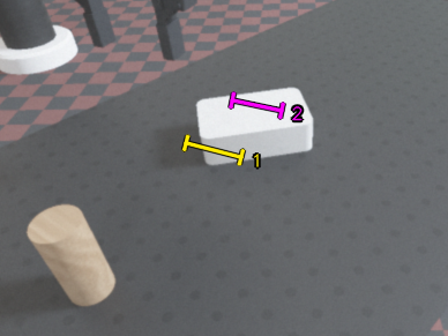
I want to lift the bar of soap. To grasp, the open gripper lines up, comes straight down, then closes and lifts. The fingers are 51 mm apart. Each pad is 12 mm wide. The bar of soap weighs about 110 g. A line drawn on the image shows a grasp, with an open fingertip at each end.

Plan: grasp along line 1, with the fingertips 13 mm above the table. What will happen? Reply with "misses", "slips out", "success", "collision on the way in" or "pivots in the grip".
slips out
